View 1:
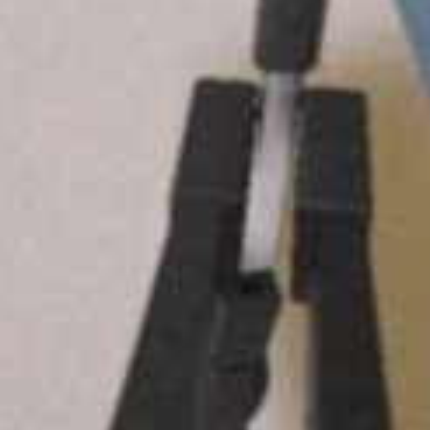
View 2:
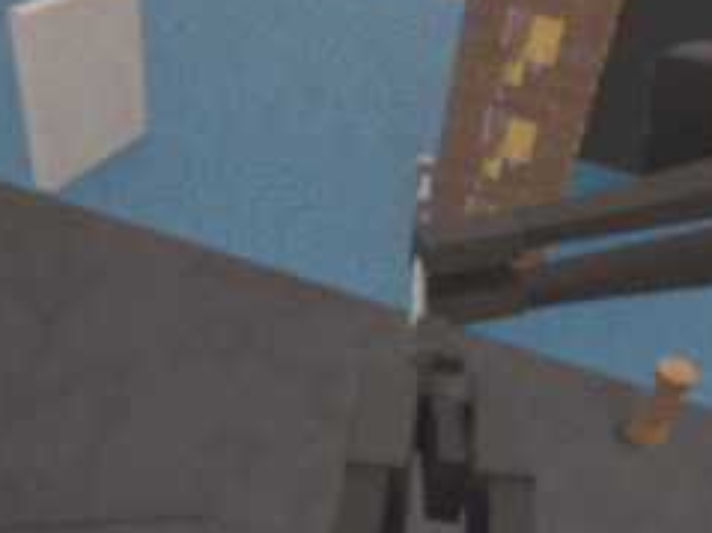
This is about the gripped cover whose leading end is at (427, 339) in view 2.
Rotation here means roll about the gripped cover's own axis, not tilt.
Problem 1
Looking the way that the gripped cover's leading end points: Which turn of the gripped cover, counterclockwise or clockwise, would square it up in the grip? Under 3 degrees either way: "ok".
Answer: counterclockwise

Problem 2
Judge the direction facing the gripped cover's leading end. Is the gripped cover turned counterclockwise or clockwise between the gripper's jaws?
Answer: counterclockwise

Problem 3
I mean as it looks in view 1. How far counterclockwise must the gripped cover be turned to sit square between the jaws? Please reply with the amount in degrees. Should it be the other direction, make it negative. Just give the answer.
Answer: -9

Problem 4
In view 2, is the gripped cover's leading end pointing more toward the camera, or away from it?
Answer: away
